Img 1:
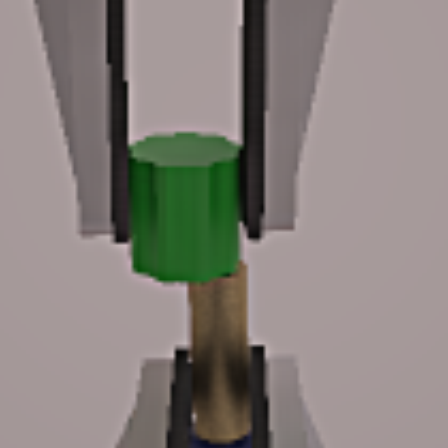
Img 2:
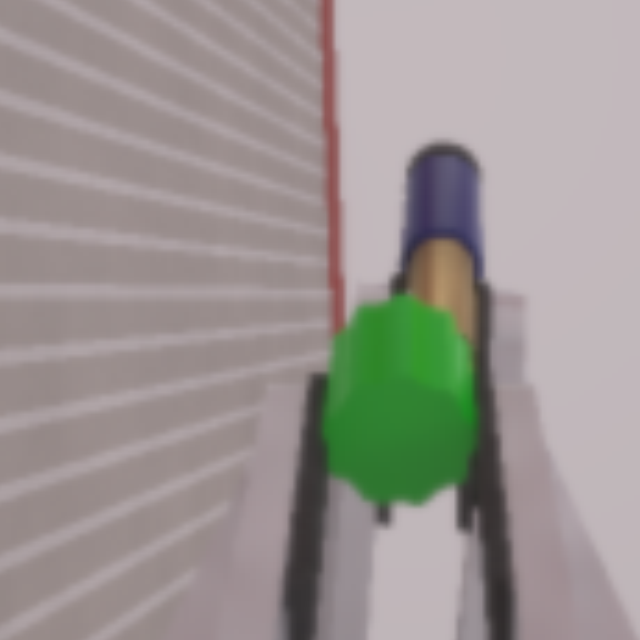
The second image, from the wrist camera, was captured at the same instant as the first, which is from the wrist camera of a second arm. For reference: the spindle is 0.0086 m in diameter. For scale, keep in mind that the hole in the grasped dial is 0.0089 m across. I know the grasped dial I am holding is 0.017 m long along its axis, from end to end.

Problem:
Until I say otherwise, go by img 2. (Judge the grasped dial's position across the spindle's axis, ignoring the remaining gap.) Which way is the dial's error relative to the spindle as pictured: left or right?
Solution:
Left
